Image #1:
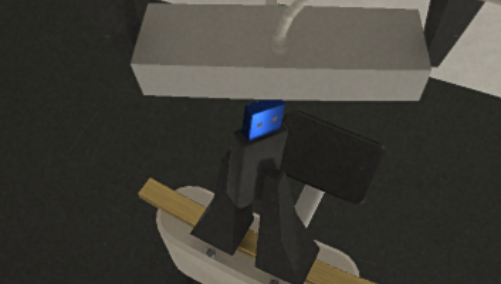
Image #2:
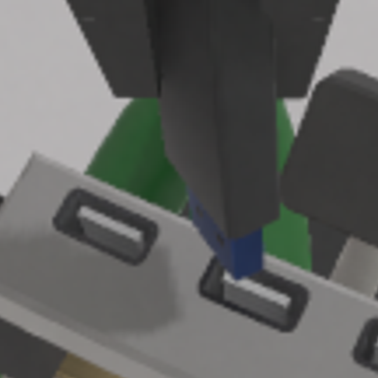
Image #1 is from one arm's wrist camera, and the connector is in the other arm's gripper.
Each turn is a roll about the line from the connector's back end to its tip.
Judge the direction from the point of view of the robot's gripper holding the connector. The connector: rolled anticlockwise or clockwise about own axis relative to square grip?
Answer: anticlockwise
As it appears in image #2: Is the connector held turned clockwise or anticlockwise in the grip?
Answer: anticlockwise
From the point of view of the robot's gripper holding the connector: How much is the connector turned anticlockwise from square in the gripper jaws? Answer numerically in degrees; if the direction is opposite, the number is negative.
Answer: 31
